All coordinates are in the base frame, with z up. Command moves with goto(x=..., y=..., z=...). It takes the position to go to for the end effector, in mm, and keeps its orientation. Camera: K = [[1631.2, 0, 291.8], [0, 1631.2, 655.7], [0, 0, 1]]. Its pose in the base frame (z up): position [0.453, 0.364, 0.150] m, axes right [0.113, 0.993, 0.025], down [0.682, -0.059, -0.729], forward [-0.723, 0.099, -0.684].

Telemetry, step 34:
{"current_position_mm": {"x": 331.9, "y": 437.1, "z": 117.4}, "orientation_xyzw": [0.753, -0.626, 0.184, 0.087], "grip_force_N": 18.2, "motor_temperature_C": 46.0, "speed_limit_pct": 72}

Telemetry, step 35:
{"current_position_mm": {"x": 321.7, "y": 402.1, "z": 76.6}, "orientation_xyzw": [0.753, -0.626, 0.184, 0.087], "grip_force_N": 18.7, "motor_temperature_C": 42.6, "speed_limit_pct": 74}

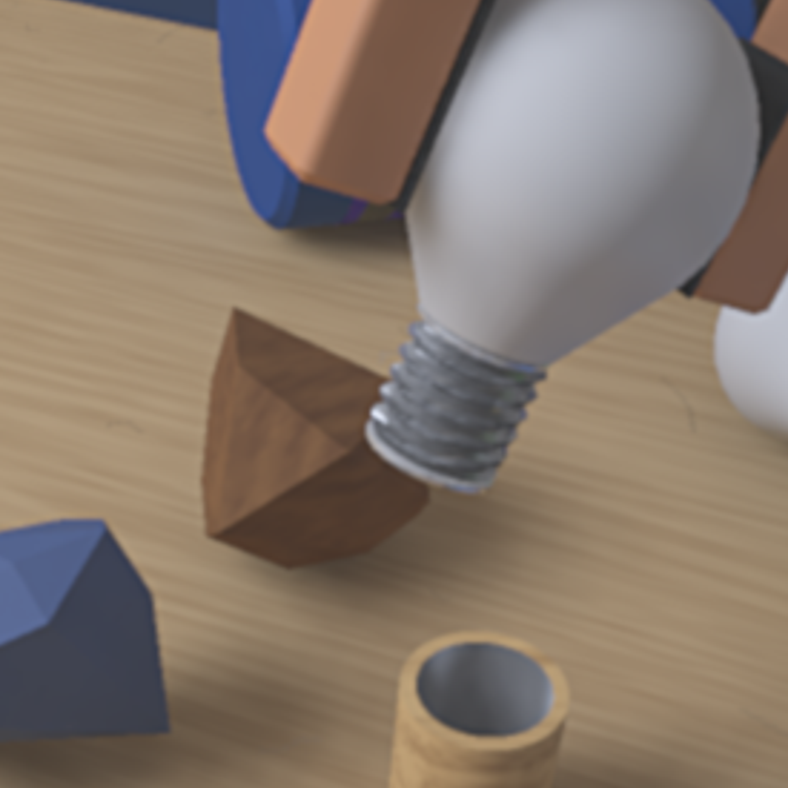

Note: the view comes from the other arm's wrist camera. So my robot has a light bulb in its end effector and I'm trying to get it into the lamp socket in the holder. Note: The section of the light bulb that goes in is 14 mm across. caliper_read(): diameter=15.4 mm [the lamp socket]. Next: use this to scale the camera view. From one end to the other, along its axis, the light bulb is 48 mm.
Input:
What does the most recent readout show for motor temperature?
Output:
42.6 C
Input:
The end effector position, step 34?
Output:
{"x": 331.9, "y": 437.1, "z": 117.4}
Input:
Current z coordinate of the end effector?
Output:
76.6
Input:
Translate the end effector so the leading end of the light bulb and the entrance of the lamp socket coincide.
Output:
goto(x=322.0, y=411.0, z=44.8)
